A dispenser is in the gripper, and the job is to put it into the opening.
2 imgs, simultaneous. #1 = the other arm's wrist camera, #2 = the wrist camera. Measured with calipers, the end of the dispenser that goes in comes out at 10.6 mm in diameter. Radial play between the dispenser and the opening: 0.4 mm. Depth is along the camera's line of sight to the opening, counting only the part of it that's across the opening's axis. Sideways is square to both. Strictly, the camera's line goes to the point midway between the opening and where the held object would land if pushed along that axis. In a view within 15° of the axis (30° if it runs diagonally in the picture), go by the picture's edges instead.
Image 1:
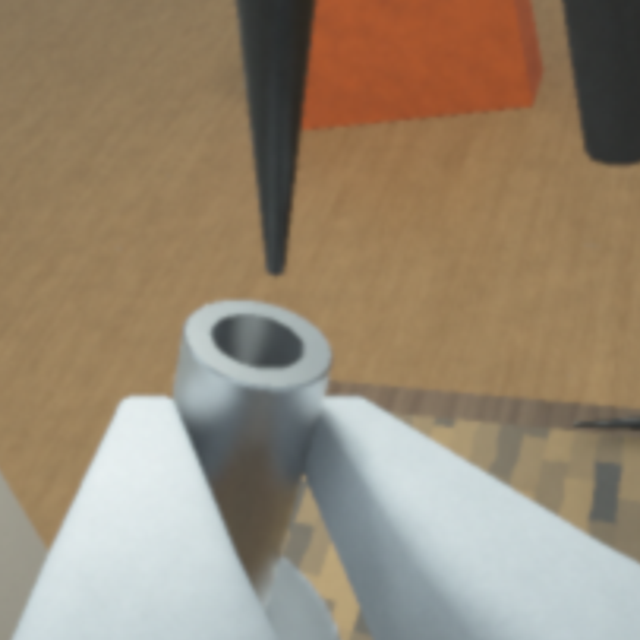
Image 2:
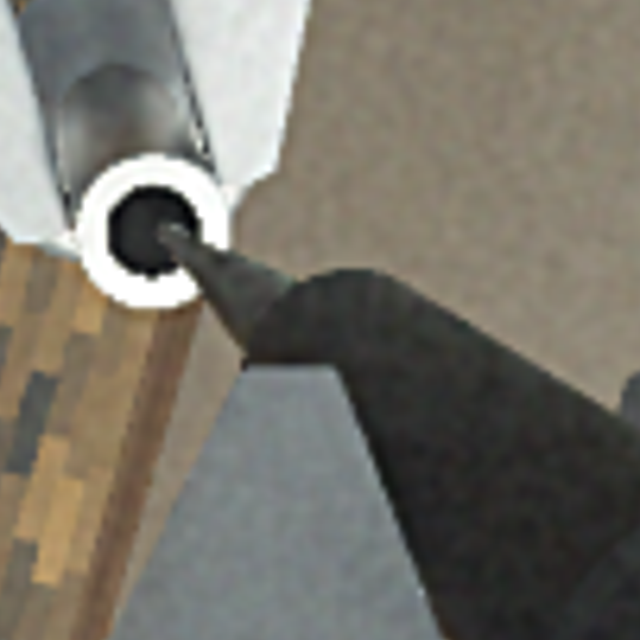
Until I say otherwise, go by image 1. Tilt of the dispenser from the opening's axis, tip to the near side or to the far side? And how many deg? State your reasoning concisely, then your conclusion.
If it were straight, the dispenser would be seen about 59° from end-on
It's seen about 55° from end-on
Its rear end leans 59 - 55 = 4° to the near side, so its tip points to the far side
Answer: 4 deg to the far side

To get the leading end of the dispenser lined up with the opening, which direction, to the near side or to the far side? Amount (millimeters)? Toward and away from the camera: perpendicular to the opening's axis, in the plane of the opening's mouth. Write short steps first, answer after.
Image 1: tip at (275, 271), opening at (257, 340)
Image 2: tip at (165, 231), opening at (153, 231)
Let g be the gap along the axis, d the offset away from image 1's camera, and s the offset to the right in image 1
s ≈ 0.4 mm
In image 1 it looks 8.2 mm out along the axis: 0.82 g + 0.58 d = 8.2
In image 2 it looks 0.3 mm out along the axis: 0.3 g + 0.86 d - 0.41 s = 0.3
Solving: g = 12.8 mm, d = -3.9 mm
Answer: 3.9 mm to the far side

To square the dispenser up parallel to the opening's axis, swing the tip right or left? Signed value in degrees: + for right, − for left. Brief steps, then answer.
Tip at (275, 271)
30 mm back along its center line: (275, 19)
If it were straight, that would be at (331, 13)
The difference has a component of 52.9 px left
At about 10.81 px/mm, that's 52.9 / 10.81 = 4.9 mm
Its rear end leans asin(4.9 / 30) = 9° that way, so its tip points right
Answer: -9
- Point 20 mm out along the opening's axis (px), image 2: (171, 287)
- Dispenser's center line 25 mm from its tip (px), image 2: (238, 290)
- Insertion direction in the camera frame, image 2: [0.01, -0.18, 0.98]
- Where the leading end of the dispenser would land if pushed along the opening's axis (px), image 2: (154, 199)
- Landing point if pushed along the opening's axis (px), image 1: (256, 358)
